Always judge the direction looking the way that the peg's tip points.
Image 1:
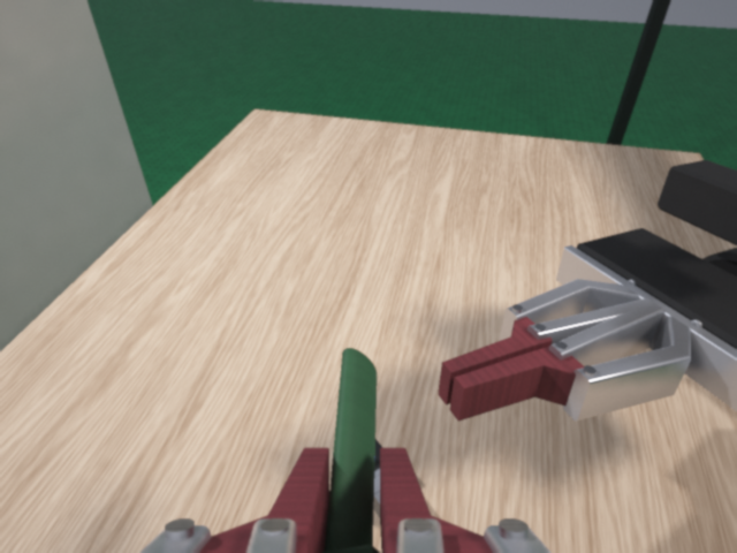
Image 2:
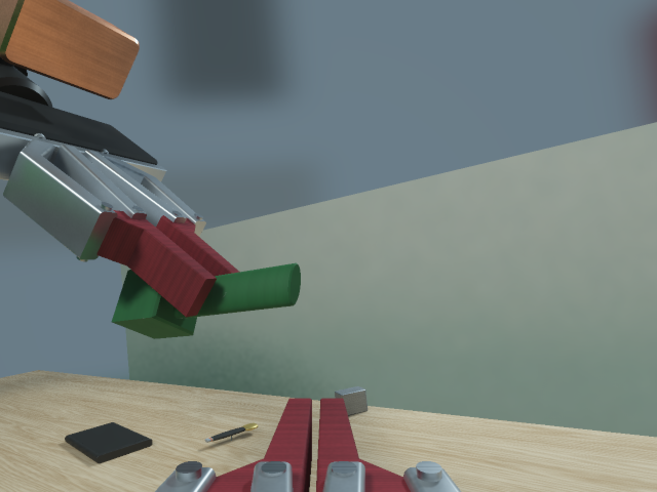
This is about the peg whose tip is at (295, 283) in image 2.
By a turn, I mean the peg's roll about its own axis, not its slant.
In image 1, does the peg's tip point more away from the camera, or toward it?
Away

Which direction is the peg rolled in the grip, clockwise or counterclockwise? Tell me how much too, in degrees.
Counterclockwise, 27 degrees

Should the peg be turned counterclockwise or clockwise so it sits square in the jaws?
Clockwise
